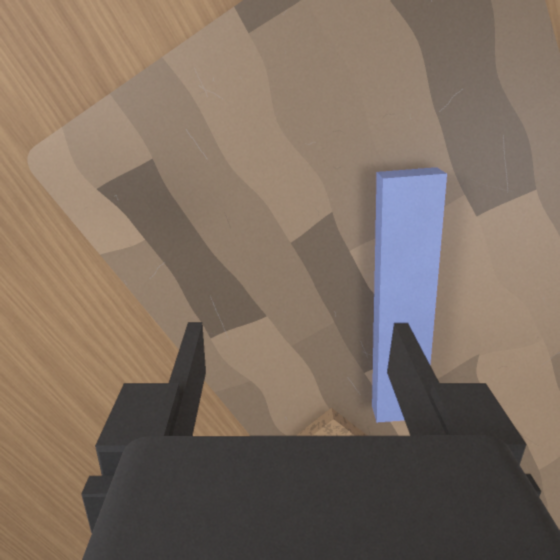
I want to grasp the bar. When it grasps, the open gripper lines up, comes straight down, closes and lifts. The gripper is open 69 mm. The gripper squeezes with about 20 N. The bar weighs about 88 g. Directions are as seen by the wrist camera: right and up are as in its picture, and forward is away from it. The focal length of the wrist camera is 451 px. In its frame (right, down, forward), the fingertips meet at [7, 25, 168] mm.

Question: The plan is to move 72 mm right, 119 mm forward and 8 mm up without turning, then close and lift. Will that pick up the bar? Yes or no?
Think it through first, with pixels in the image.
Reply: Open fingertips: [349, 305] and [457, 306]
Their height above the table: 9 mm
Way in: clear.
The fingers overlap it by 7 mm from their tips.
Width at the pads: 35 mm
Once gripped, the pads press on it head-on.
Weight: about 88 g
Center of mass: [403, 308], 2 mm horizontally from the middle of where it's gripped
The pads can hold that.
Answer: Yes
